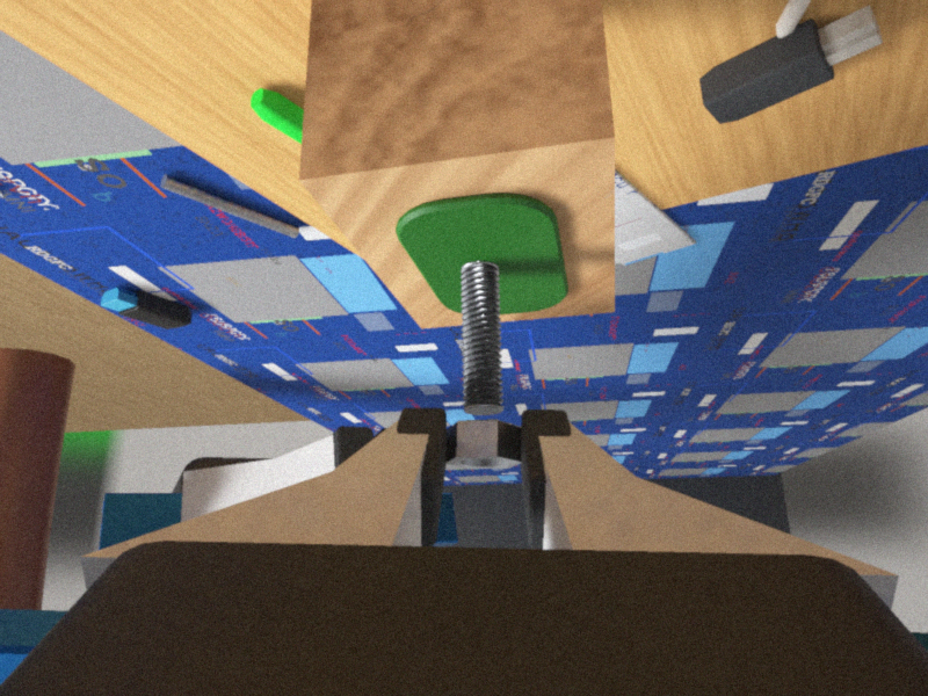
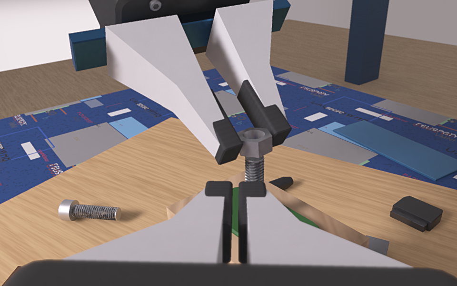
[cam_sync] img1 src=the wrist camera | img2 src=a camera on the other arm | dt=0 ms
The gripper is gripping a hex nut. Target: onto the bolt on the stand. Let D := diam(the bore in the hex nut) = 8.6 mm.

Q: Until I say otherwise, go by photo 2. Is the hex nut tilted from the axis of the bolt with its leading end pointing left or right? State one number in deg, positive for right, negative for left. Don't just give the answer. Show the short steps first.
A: Leading end at (254,149)
10 mm back along its center line: (253,127)
If it were straight, that would be at (254,127)
The difference has a component of 1.2 px left
At about 2.59 px/mm, that's 1.2 / 2.59 = 0.5 mm
Its tail end leans asin(0.5 / 10) = 3° that way, so its leading end points right
So: +3
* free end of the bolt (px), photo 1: (483,411)
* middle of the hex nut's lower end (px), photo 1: (483,427)
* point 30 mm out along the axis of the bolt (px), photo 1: (487,576)
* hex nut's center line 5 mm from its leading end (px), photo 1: (483,453)
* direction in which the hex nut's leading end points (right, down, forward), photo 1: [0.02, -0.94, 0.33]
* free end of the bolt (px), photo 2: (254,156)
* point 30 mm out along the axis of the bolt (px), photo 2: (254,85)
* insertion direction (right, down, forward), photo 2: [0.04, 0.89, 0.45]
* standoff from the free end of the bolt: 3.1 mm
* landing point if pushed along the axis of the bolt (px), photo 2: (254,156)
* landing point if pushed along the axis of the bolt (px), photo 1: (483,411)
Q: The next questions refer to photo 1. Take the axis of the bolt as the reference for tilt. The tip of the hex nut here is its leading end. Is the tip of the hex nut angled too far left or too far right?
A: Too far right
